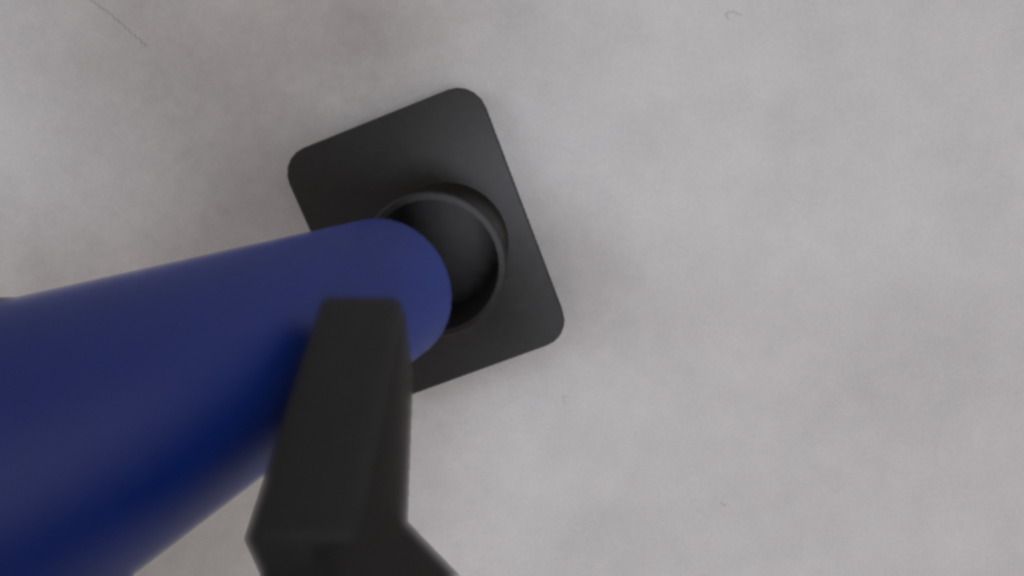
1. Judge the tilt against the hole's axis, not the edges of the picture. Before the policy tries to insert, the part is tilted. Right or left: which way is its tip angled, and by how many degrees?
Right, 14 degrees
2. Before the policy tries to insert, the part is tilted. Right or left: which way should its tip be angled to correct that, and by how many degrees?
Left, 14 degrees
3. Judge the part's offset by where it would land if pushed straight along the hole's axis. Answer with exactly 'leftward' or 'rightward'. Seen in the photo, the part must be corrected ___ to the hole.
rightward
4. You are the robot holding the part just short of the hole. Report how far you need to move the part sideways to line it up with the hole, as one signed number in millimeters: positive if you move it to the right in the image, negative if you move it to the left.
+5 mm
